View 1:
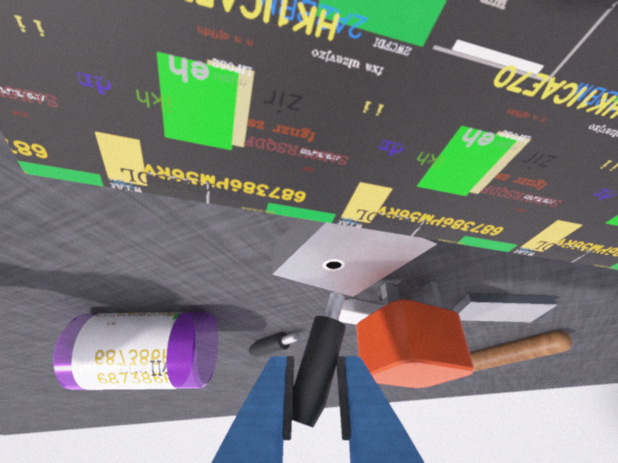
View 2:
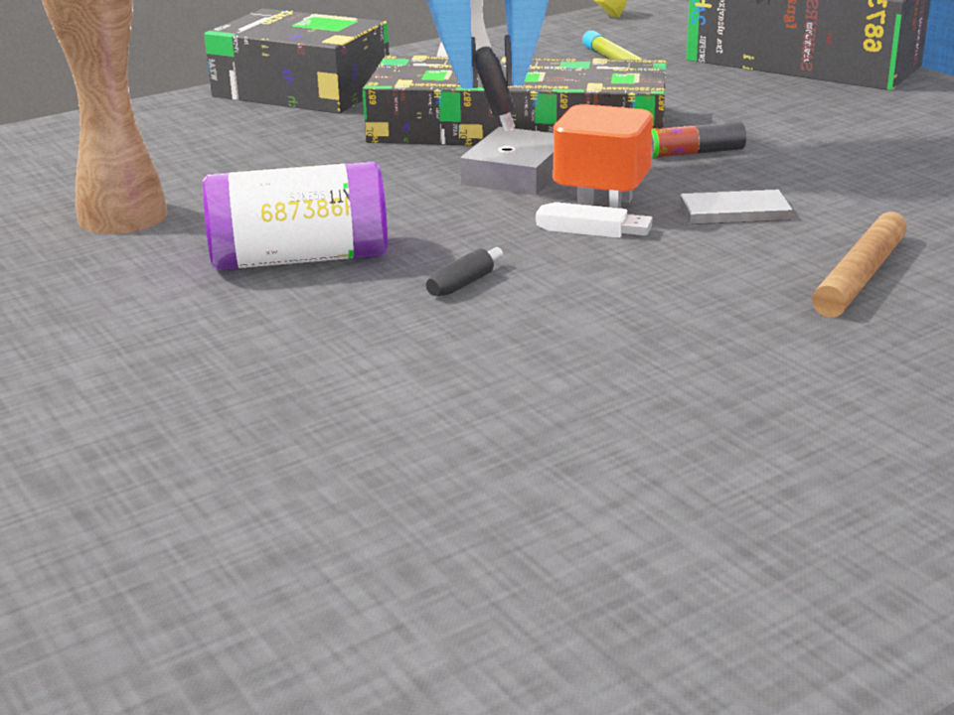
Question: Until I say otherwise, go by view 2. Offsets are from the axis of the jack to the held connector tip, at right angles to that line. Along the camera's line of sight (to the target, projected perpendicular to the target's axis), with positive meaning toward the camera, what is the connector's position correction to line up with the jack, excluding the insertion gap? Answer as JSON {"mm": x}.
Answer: {"mm": -2}
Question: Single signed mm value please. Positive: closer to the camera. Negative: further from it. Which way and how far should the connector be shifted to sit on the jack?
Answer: -2
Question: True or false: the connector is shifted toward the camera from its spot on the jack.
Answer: True
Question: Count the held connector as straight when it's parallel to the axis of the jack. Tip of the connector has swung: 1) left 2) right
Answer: 2
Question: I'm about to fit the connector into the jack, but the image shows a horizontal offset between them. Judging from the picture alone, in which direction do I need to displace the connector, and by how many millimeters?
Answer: Left, 2 mm.
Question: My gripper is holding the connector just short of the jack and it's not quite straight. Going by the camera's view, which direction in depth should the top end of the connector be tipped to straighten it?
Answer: Away from the camera
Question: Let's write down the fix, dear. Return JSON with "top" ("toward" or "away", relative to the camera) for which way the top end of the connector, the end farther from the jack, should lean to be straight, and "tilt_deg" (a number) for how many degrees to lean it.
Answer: {"top": "away", "tilt_deg": 7.9}
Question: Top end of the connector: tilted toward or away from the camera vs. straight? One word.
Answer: toward
